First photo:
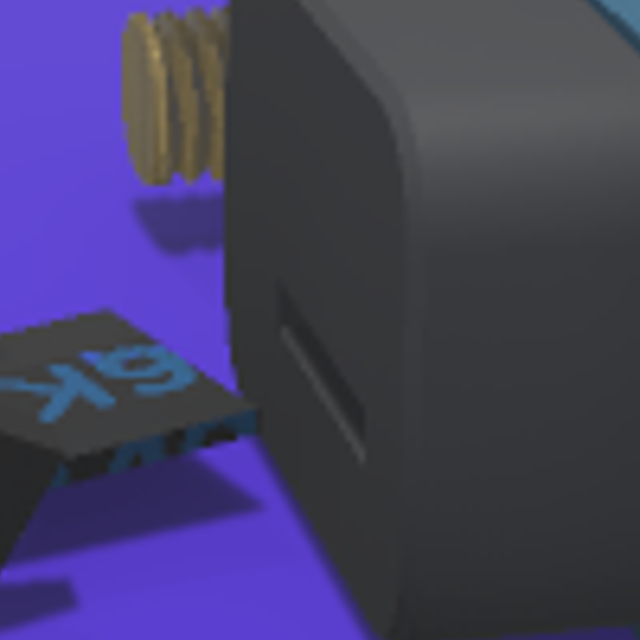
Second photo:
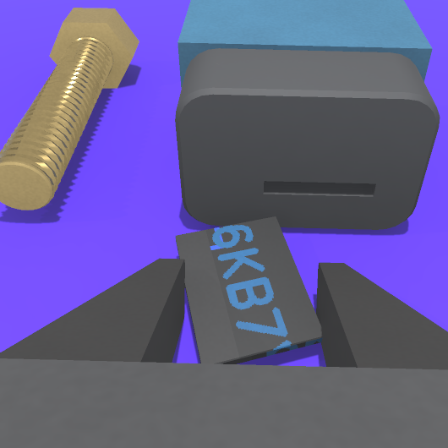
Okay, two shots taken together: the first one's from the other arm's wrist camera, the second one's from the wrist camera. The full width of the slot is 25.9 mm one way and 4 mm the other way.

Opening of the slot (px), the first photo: [319, 367]
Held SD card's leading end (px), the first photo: [183, 368]
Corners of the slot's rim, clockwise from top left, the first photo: [278, 277], [364, 409], [363, 463], [278, 328]
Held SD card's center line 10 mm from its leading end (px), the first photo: [66, 398]
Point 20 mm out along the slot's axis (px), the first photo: [41, 389]
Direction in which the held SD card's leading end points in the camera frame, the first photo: [0.84, -0.22, 0.50]
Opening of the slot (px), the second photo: [319, 188]
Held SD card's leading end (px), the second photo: [226, 228]
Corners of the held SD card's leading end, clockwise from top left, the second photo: [175, 235], [275, 215], [275, 221], [175, 241]
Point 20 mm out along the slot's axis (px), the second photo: [327, 255]
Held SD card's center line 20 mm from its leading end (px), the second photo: [248, 300]
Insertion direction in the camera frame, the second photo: [0.02, -0.60, 0.80]
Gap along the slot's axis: 5.4 mm
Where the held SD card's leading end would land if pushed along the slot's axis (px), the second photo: [227, 211]
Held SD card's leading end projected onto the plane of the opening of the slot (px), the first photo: [252, 363]
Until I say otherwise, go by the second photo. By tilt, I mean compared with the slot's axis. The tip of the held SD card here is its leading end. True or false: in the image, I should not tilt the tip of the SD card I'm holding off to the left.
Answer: True
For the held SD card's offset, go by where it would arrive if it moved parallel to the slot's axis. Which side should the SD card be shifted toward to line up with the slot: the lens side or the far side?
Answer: the lens side
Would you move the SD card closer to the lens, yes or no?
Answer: Yes
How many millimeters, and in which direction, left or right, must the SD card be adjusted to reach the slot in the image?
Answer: 21.9 mm, right
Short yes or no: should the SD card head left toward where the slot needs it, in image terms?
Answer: No
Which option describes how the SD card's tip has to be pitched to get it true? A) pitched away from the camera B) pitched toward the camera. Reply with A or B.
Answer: A
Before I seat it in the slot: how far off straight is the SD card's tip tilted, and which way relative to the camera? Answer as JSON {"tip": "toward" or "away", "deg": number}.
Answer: {"tip": "toward", "deg": 4}
